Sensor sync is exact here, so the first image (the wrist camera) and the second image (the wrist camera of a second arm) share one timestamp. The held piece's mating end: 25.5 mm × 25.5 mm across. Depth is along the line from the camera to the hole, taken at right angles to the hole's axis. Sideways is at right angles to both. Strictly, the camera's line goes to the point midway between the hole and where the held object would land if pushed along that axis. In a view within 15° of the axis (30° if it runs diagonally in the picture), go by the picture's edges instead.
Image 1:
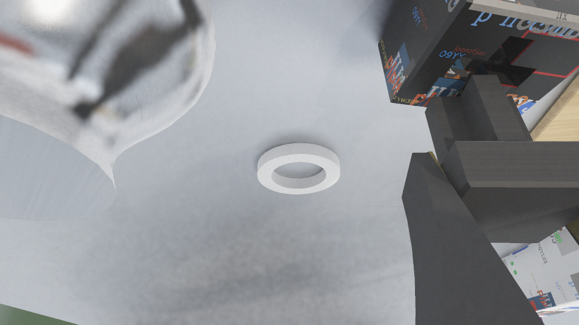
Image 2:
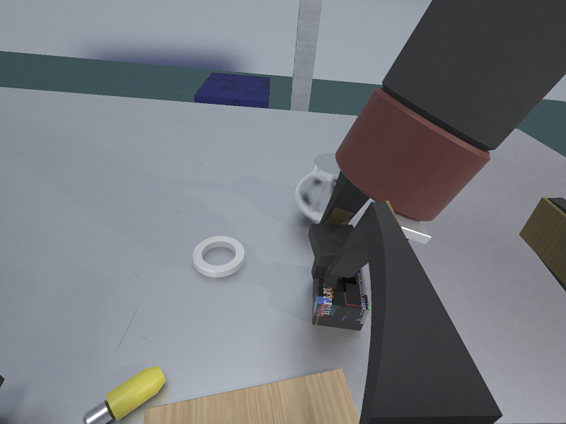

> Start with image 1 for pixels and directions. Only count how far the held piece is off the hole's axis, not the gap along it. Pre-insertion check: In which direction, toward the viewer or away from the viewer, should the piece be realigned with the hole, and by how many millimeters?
Toward the viewer, 8.2 mm

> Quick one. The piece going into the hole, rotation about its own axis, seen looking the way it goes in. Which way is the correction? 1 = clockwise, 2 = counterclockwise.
1

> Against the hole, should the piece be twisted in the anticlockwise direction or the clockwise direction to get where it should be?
clockwise

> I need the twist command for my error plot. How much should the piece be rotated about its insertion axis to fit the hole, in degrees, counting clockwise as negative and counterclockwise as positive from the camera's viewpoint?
-13°

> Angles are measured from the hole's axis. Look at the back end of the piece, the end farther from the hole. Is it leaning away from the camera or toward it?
Toward it

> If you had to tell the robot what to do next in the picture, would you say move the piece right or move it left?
I'd say move it right.

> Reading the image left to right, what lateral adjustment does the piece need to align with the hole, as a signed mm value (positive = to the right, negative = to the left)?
+9.0 mm

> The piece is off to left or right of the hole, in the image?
Left
